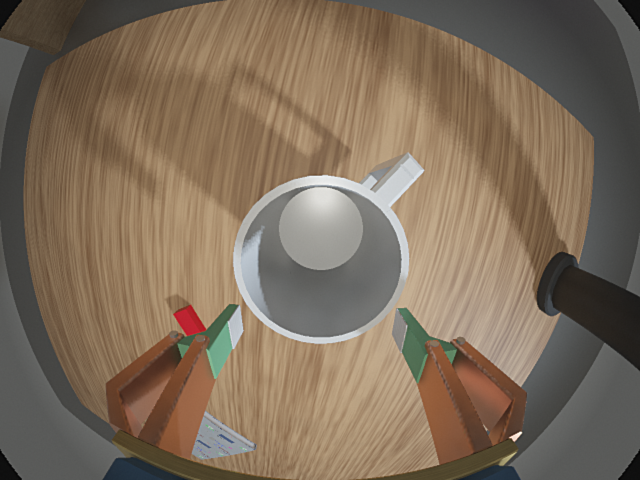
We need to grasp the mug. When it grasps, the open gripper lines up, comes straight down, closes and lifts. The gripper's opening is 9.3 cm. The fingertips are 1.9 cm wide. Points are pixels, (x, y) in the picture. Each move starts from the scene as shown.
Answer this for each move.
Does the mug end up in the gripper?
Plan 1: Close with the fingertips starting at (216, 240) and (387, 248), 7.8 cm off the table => No
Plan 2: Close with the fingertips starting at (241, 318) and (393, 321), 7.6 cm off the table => No
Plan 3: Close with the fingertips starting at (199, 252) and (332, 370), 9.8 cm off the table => No
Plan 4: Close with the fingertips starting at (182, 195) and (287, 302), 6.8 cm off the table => No
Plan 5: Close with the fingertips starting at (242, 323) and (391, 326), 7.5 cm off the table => No
